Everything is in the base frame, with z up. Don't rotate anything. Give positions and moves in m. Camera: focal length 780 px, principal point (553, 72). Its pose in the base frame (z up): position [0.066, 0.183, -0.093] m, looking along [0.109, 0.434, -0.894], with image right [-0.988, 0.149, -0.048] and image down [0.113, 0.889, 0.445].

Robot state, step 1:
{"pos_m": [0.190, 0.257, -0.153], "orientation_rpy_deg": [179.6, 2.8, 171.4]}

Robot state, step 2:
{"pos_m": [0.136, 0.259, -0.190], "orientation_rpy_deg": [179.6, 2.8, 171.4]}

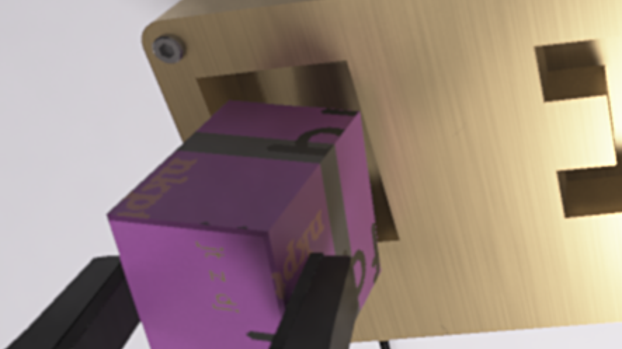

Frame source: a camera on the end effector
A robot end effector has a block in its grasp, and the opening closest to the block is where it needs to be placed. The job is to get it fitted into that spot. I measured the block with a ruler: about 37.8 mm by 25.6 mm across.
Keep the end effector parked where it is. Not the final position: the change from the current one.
[0.000, 0.000, 0.000]
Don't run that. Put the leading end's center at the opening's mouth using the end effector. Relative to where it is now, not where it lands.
[0.002, -0.003, -0.004]
